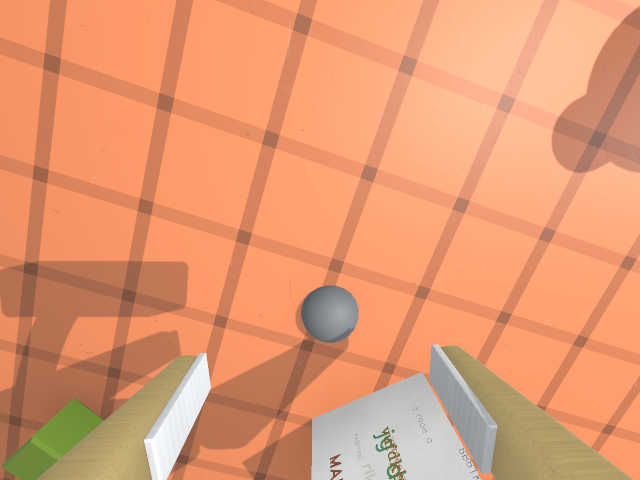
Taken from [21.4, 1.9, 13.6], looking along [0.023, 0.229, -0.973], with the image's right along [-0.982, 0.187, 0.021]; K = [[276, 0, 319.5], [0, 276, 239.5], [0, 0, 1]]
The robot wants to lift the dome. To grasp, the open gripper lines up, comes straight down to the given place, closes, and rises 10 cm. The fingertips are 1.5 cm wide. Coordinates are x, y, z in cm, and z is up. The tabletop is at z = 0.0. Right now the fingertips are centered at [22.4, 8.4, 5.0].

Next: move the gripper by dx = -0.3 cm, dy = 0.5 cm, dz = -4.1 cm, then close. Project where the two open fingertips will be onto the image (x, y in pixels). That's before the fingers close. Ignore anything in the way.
[247, 321] and [403, 316]

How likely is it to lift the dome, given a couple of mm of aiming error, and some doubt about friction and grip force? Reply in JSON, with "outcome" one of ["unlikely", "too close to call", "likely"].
{"outcome": "too close to call"}

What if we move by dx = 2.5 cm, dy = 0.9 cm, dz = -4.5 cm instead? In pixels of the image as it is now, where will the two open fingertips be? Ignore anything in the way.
[199, 334] and [349, 329]

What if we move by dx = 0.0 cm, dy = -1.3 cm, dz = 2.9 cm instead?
[151, 405] and [471, 393]

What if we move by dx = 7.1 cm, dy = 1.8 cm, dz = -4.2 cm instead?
[115, 367] and [266, 361]

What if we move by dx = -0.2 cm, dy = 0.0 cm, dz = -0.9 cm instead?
[222, 352] and [424, 345]

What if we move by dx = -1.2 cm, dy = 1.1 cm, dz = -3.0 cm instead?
[263, 342] and [430, 336]

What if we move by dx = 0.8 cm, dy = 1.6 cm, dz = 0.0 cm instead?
[199, 411] and [412, 402]
